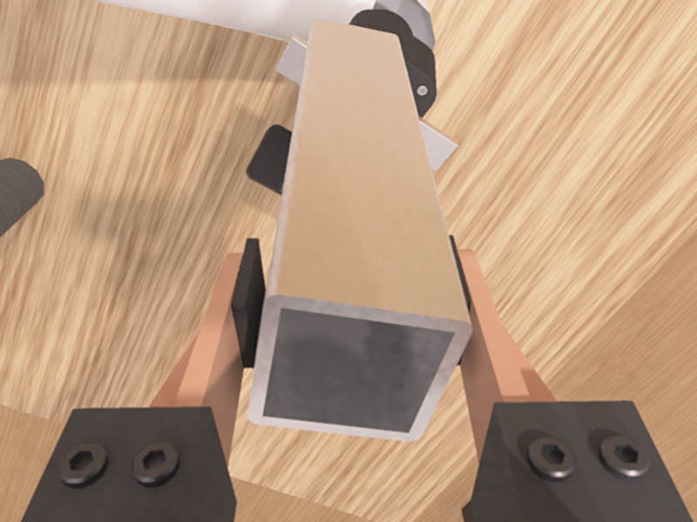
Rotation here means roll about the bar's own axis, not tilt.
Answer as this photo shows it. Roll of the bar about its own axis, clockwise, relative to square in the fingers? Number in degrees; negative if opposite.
+12.2

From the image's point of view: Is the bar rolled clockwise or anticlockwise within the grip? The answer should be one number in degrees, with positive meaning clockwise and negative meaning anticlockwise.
+12.2

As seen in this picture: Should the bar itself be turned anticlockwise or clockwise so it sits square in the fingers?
anticlockwise
